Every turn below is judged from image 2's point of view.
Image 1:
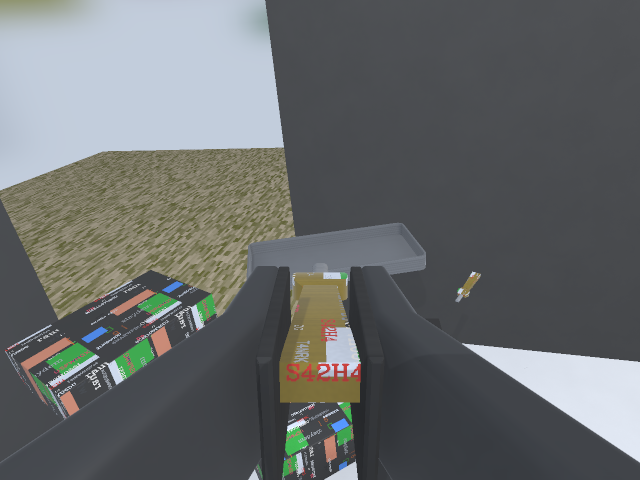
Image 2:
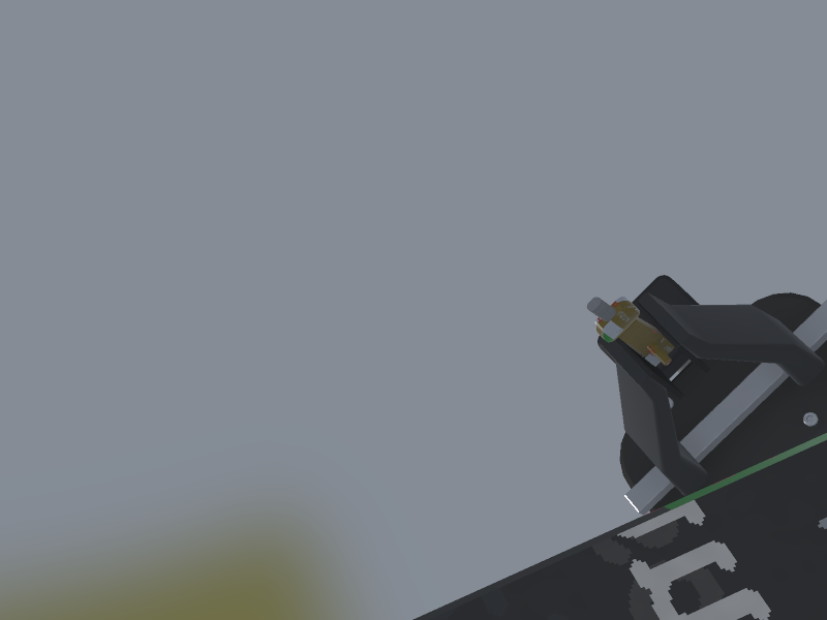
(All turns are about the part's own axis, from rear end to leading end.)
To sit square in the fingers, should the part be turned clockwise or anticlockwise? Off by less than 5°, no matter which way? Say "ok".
ok
